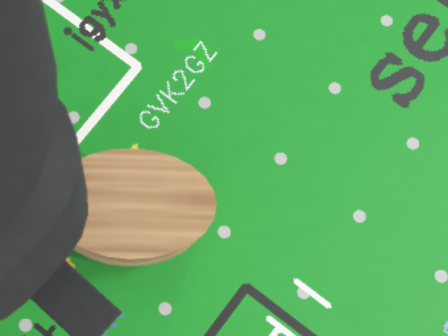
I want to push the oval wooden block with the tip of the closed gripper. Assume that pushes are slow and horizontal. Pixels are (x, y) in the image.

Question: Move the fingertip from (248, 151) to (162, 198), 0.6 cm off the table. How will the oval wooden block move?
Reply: It slides along with almost no turn.
